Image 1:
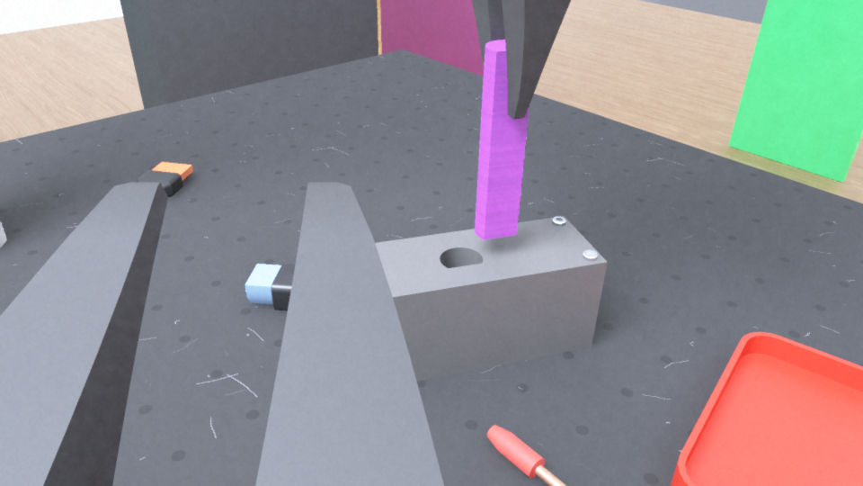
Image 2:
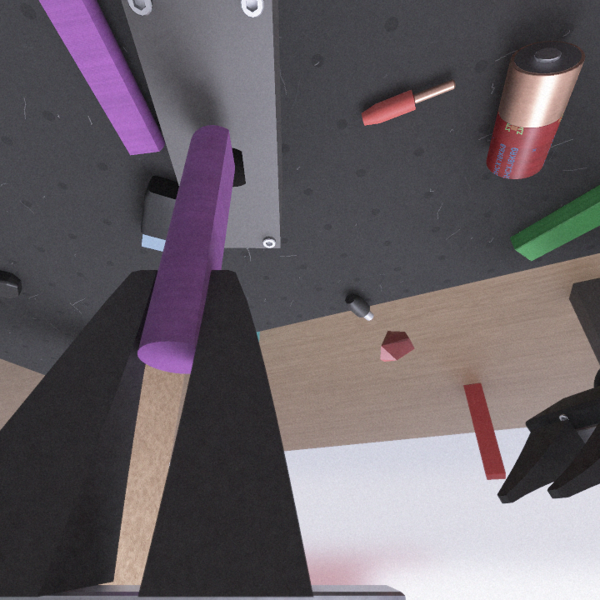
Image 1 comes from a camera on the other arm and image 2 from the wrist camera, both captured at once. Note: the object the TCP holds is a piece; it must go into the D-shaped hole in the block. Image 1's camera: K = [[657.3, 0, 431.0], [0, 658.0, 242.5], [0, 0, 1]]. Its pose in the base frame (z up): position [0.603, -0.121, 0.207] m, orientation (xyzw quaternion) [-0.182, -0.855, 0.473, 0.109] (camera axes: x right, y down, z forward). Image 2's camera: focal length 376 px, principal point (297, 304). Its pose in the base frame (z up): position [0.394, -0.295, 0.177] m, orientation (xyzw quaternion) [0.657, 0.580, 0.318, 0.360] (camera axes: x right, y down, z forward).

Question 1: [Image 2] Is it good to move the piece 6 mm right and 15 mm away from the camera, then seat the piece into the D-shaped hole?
Yes. It's already straight, so go ahead.
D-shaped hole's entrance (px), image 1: (461, 259)
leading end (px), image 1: (495, 231)
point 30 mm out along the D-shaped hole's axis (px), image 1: (464, 198)
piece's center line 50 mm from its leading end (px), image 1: (504, 123)
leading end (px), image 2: (217, 149)
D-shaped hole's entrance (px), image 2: (230, 168)
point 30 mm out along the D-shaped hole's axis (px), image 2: (222, 221)
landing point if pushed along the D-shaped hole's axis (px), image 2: (220, 131)
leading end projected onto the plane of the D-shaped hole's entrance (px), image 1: (494, 252)
